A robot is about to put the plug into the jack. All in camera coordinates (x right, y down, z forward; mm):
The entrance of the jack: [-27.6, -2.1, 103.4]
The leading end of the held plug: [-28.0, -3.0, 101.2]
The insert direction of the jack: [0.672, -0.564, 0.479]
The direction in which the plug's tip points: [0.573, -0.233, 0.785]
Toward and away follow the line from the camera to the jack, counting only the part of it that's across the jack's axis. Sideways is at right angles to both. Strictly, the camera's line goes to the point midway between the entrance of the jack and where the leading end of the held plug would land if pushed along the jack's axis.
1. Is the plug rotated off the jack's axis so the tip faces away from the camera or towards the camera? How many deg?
Away, 22.0 degrees
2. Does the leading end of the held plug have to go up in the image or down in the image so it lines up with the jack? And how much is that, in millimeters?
Down, 1.3 mm
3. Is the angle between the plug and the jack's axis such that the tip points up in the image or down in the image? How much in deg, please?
Down, 15.4 degrees
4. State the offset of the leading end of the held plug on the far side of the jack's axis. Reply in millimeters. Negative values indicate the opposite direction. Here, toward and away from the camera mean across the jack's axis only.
-1.9
